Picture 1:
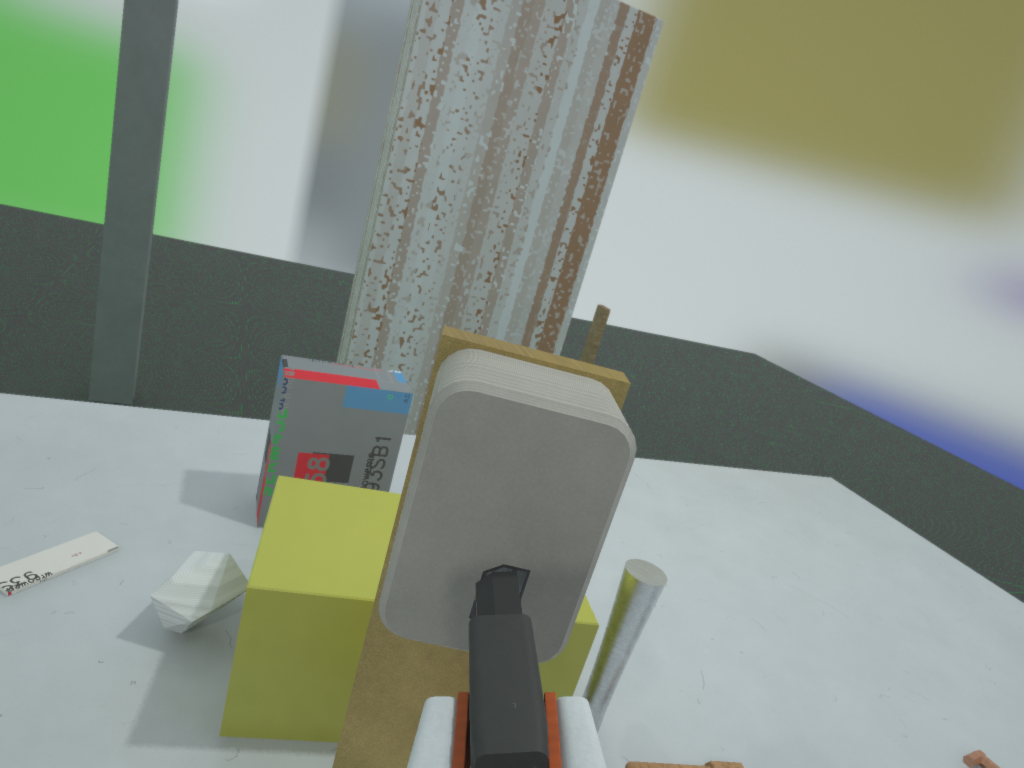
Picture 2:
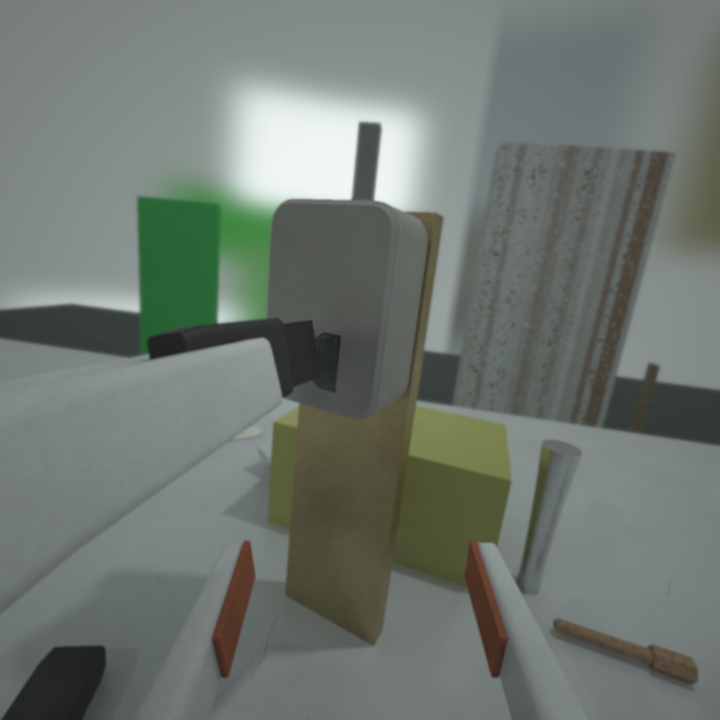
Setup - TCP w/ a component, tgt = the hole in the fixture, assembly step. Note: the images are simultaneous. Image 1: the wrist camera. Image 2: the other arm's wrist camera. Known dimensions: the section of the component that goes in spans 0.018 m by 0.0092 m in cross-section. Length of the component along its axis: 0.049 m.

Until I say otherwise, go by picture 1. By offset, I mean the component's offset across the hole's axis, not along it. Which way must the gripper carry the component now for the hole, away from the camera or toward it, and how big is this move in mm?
Away from the camera, 5 mm.
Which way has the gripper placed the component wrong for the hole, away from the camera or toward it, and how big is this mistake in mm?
Toward the camera, 5 mm.
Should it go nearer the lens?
No
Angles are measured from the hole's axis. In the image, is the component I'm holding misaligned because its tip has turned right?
No
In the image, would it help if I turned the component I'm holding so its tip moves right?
Yes
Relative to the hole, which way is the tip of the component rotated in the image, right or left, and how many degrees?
Left, 2 degrees
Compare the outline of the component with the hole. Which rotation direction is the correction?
Clockwise
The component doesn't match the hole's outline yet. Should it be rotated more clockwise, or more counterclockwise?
It should be rotated more clockwise.
